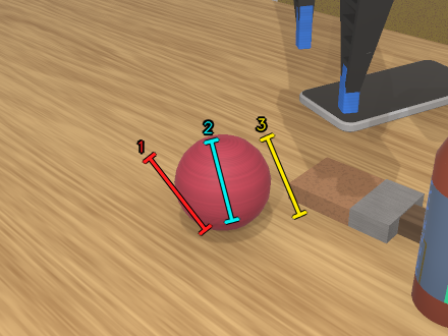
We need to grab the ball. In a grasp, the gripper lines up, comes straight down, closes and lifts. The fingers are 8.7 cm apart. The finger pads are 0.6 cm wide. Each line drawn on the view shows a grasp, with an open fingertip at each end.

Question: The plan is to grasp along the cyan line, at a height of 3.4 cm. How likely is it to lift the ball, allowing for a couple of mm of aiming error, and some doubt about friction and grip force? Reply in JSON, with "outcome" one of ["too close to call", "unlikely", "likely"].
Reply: {"outcome": "likely"}
